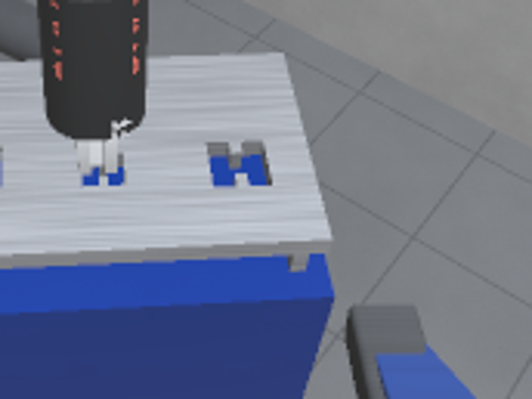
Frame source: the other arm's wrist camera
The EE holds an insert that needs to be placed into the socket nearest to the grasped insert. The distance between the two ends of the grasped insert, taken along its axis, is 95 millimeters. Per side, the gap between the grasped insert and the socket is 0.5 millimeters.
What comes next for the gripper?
Roll the insert 2.1 deg clockwise, as seen from its tail end. Shift the insert 1.2 mm to the right. Then push it straight in.
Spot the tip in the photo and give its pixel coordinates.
[96, 160]
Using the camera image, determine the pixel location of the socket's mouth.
[103, 169]
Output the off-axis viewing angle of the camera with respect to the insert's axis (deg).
41.1
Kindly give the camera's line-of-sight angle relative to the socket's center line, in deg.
40.6
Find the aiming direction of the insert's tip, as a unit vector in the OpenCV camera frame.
[-0.02, 0.68, 0.73]
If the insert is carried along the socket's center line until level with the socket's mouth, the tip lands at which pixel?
[96, 169]
